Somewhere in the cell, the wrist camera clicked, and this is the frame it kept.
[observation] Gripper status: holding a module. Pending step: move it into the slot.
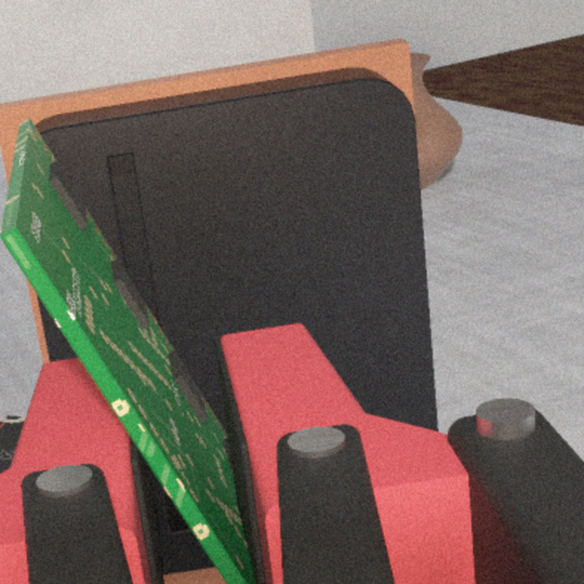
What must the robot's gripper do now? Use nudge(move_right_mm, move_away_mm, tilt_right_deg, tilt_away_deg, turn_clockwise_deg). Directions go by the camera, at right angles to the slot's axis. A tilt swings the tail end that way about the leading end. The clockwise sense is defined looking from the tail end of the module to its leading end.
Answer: nudge(-0.4, 15.9, -2, 1, 22)
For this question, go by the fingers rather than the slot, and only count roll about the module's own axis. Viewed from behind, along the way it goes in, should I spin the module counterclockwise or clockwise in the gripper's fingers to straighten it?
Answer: clockwise
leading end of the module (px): [151, 324]
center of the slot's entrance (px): [152, 355]
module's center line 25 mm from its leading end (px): [167, 392]
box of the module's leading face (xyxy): [23, 125, 265, 501]
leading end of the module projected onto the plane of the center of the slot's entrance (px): [144, 259]
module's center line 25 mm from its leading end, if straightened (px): [160, 397]
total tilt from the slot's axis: 2°
